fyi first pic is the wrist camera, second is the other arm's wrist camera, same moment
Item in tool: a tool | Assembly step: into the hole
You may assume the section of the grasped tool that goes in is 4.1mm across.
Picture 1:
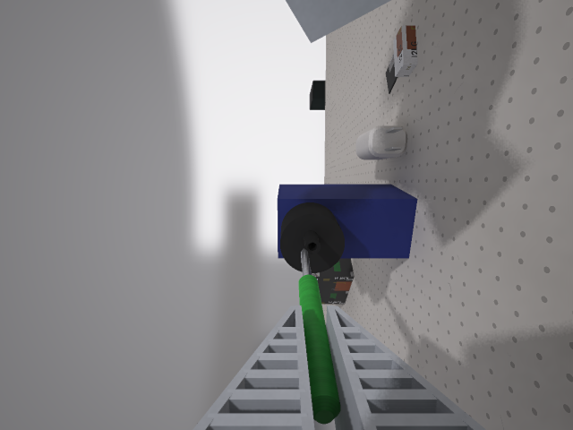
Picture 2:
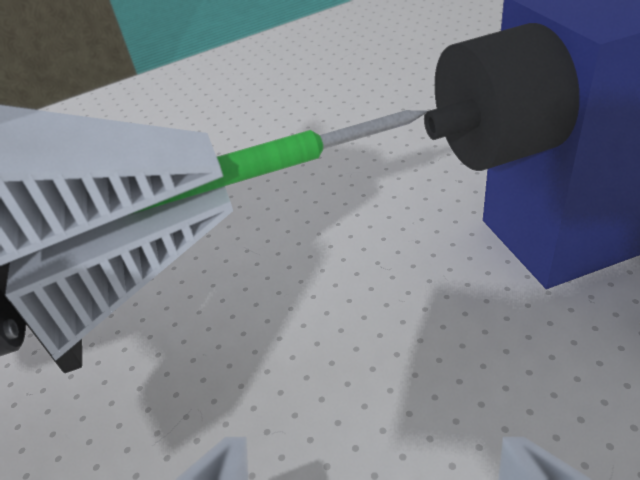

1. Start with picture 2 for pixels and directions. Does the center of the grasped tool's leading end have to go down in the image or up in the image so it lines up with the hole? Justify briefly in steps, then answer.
Tip at (426, 111), hole at (430, 125)
Gap along the axis ≈ 1.1 mm
Pushed straight in, it lands at (430, 110)
Its miss has a component of 14.7 px up in the image
Scale that way ≈ 3.47 px/mm
Offset = 14.7 / 3.47 = 4.2 mm
So: Down

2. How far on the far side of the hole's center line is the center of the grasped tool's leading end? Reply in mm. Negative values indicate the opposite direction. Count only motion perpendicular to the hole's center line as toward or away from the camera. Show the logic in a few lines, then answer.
Picture 2: tip at (426, 111), hole at (430, 125)
Picture 1: tip at (303, 248), hole at (312, 247)
Let g be the gap along the axis, d the offset away from picture 2's camera, and s the offset downward in picture 2
s ≈ -4.2 mm
In picture 2 it looks 0.0 mm out along the axis: 0.92 g + 0.4 d + 0.01 s = 0.0
In picture 1 it looks -0.3 mm out along the axis: 0.43 g + 0.84 d - 0.33 s = -0.3
Solving: g = 1.2 mm, d = -2.6 mm
So: -2.6
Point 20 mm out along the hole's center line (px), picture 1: (316, 264)
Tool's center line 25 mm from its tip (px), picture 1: (306, 271)
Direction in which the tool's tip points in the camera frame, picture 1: [0.01, -0.29, 0.96]
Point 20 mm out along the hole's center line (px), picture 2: (367, 144)
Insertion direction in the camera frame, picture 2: [0.94, -0.31, 0.16]
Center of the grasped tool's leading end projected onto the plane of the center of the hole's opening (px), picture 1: (303, 247)
